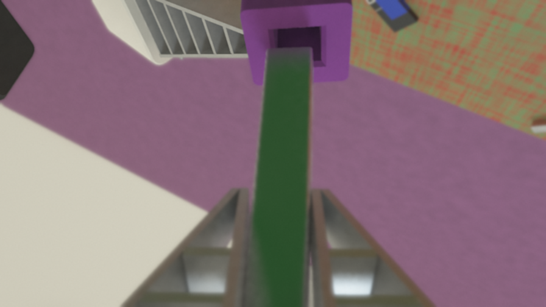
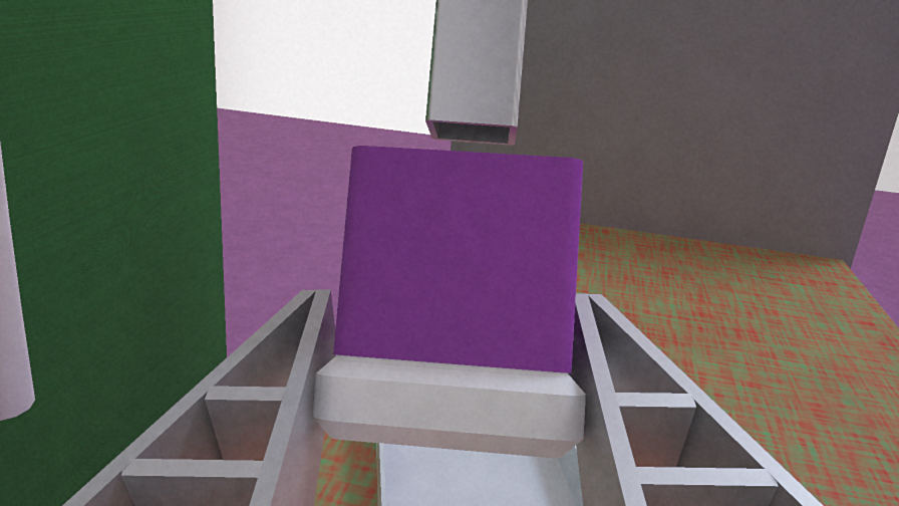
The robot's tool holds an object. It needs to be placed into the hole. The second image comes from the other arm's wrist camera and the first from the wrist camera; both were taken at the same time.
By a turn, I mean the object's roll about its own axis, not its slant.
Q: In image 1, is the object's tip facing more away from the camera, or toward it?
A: Away

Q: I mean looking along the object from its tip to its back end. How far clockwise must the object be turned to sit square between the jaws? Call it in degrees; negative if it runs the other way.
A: -6
